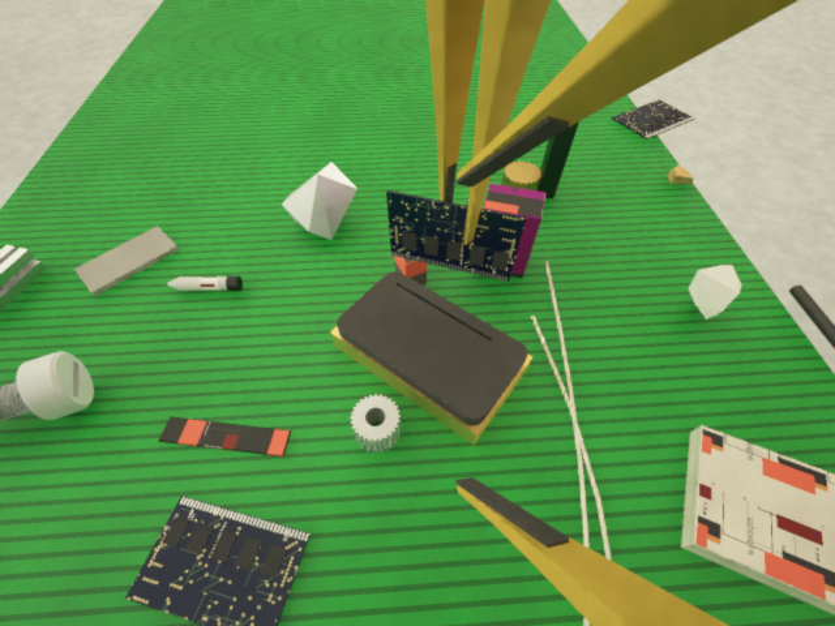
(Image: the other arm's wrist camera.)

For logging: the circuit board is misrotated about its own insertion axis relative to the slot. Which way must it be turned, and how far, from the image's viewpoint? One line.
clockwise 20 degrees
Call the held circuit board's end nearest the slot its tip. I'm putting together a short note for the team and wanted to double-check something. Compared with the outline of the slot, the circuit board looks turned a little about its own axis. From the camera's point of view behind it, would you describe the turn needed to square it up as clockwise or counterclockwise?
Clockwise
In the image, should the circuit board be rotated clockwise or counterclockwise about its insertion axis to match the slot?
clockwise
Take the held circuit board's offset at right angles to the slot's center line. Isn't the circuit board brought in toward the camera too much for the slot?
No
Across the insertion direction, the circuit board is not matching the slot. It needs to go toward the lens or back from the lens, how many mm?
Toward the lens, 15.8 mm.
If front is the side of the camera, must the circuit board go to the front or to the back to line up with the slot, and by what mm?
To the front, 15.8 mm.
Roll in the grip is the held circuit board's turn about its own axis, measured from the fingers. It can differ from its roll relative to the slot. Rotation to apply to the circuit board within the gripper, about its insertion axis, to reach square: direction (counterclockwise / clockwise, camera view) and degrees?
clockwise, 27°
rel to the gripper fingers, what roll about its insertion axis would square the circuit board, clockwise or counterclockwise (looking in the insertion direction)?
clockwise
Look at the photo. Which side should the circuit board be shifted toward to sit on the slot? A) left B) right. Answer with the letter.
A
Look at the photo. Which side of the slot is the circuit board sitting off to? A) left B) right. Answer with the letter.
B
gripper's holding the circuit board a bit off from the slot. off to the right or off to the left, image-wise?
to the right
